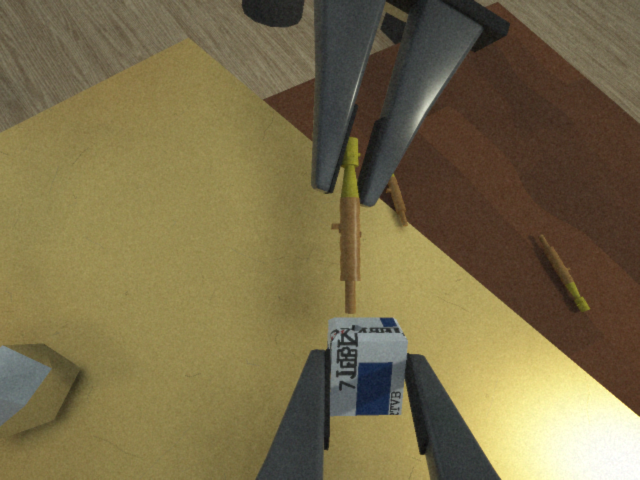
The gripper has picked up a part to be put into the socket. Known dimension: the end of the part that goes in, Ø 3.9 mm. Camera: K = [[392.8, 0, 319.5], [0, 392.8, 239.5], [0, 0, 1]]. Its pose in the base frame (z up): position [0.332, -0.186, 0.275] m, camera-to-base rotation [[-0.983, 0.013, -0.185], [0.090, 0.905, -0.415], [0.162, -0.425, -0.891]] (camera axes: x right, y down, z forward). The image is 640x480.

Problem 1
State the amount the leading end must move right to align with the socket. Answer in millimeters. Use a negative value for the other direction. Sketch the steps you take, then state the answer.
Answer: Leading end at (350, 313), socket at (355, 327)
Gap along the axis ≈ 3.0 mm
Pushed straight in, it lands at (350, 320)
Its miss has a component of 5.7 px left
Scale that way ≈ 2.78 px/mm
Offset = 5.7 / 2.78 = 2.1 mm
Final answer: 2.1

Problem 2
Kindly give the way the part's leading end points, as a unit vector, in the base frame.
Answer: [0.02, 0.93, -0.38]

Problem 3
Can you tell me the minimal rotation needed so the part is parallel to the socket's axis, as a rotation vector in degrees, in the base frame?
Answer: [-18, 1, 2]

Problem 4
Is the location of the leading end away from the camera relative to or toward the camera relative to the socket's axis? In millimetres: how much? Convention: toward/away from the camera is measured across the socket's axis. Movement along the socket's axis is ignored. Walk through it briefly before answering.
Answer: Leading end at (350, 313), socket at (355, 327)
Gap along the axis ≈ 3.0 mm
Pushed straight in, it lands at (350, 320)
Its miss has a component of 6.8 px away from the camera
Scale that way ≈ 1.28 px/mm
Offset = 6.8 / 1.28 = 5.3 mm
Final answer: away, 5.3 mm

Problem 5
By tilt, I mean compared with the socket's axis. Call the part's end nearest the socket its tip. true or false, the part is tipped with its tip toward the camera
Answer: true

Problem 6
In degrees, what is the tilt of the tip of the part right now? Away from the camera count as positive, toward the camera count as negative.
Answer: -18°

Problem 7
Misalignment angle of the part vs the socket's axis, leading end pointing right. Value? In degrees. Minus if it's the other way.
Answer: 3

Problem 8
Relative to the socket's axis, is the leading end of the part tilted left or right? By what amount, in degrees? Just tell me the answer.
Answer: right, 3°

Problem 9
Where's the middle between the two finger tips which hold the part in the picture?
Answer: (342, 198)

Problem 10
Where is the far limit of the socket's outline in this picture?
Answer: (355, 324)

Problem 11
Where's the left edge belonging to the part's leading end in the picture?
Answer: (345, 313)

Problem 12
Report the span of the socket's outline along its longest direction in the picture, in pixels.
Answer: 13 px

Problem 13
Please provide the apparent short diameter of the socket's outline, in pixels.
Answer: 6 px

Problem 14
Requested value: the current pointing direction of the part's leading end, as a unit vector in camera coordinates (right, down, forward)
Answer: [0.00, 1.00, -0.05]

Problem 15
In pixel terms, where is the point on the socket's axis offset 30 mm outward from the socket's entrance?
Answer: (359, 246)

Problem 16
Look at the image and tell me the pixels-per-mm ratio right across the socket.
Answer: 2.8
